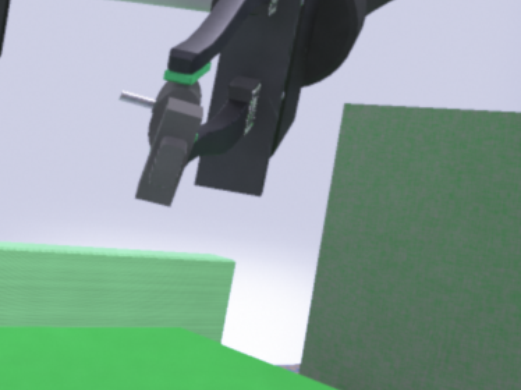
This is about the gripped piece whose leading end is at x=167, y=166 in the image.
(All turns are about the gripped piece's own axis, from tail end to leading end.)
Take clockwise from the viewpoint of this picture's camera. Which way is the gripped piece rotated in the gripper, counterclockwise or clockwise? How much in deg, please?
clockwise, 8°

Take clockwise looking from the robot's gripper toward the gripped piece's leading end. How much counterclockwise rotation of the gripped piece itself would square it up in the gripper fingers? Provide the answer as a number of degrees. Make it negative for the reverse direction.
-8

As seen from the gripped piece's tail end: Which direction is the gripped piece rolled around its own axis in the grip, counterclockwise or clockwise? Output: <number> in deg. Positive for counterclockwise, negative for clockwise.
+8

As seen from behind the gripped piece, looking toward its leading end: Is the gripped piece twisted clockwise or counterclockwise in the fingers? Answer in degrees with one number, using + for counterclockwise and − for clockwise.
+8
